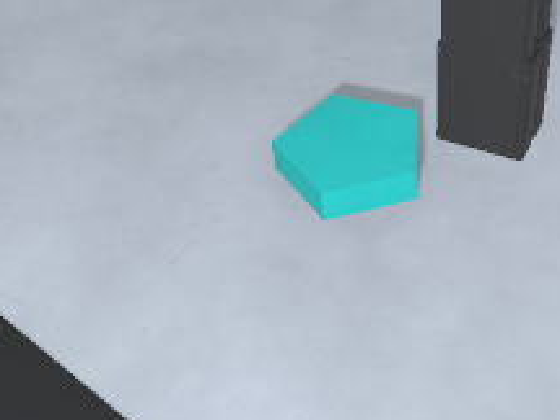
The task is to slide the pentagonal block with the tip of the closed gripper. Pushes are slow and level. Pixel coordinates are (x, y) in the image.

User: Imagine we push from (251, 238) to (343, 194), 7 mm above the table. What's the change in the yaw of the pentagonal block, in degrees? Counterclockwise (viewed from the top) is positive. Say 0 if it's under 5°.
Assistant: 27

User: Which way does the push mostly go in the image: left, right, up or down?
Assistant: right
